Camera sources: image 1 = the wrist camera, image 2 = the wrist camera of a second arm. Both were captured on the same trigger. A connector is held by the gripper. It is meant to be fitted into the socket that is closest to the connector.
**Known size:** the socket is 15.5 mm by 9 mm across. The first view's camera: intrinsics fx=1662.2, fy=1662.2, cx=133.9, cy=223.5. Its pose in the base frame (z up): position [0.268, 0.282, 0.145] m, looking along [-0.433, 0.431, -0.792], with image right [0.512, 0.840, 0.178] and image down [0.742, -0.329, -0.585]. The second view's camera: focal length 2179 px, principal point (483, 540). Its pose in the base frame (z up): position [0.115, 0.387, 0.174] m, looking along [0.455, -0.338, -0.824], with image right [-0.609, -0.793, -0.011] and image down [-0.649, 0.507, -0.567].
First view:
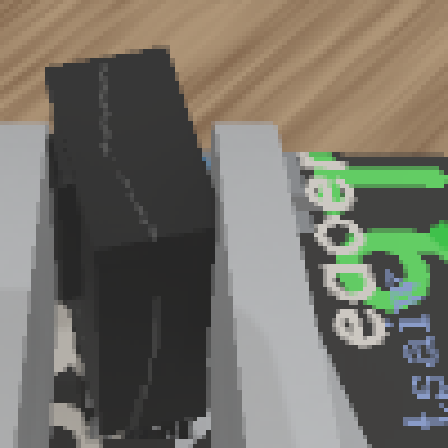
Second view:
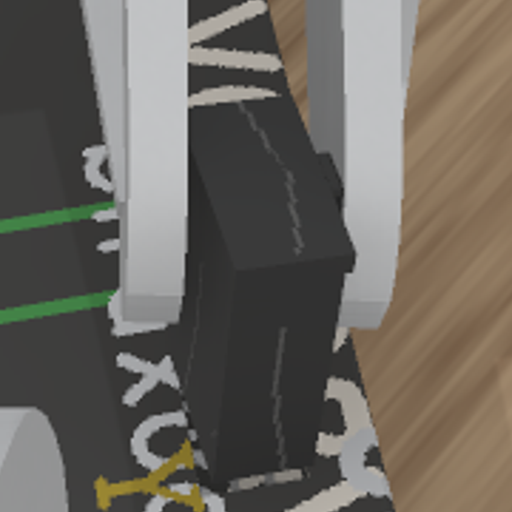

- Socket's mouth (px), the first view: (129, 356)
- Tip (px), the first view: (131, 349)
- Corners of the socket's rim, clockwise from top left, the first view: (66, 278), (170, 278), (194, 438), (84, 440)
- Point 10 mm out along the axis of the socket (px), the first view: (151, 288)
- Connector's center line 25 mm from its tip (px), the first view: (131, 157)
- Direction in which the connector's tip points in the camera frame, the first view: [0.00, 0.59, 0.80]
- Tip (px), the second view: (238, 406)
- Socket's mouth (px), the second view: (239, 414)
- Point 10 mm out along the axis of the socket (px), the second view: (226, 337)
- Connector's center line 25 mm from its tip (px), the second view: (263, 194)
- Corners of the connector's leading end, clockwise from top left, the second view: (165, 345), (262, 330), (313, 468), (212, 486)
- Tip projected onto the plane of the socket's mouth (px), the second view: (239, 414)
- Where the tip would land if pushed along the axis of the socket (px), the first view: (129, 356)
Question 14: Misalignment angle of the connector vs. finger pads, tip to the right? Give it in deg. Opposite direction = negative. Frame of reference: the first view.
0
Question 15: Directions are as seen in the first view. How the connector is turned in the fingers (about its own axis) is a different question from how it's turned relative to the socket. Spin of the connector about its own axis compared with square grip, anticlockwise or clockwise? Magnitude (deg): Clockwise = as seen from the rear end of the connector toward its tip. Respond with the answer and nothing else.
Anticlockwise, 13°
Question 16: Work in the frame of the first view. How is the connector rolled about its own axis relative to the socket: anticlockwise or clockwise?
Anticlockwise
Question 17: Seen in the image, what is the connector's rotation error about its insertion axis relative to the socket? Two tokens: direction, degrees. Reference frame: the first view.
anticlockwise 7
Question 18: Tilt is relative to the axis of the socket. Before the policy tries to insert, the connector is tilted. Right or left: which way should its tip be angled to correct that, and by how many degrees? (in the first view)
Left, 10 degrees
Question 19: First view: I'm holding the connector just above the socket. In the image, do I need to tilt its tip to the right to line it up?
No
